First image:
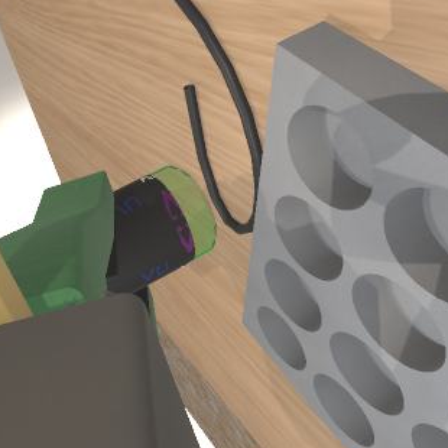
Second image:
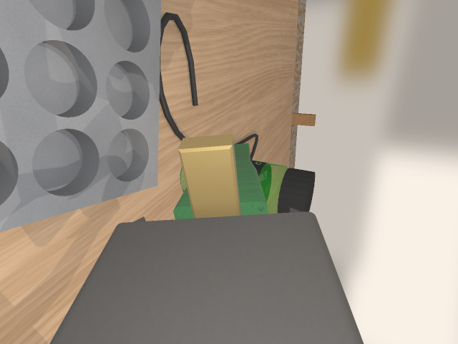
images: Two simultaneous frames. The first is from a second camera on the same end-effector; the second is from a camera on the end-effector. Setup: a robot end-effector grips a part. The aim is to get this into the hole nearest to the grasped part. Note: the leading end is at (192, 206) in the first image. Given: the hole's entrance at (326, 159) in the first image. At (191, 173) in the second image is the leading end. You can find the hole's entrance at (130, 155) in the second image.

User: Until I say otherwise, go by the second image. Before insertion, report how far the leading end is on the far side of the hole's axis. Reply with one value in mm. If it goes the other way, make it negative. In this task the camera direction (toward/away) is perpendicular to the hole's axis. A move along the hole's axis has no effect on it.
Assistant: 4.8
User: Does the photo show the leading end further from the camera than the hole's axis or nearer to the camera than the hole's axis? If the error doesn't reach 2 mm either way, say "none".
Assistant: further
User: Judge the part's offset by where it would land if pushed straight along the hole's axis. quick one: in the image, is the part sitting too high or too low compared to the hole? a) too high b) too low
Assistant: b
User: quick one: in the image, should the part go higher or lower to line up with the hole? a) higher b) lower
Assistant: a
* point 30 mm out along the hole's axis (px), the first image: (241, 204)
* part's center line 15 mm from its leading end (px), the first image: (145, 230)
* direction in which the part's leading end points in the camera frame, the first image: [0.88, -0.44, 0.18]
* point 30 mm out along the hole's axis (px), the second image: (168, 162)
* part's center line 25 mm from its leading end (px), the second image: (230, 181)
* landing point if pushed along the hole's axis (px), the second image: (134, 162)
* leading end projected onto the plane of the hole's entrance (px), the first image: (320, 139)
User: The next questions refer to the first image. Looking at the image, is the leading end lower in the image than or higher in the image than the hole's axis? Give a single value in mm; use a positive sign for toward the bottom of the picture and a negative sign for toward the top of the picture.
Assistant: -5.9
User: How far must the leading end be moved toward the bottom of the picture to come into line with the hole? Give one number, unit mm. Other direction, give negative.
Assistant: 5.9
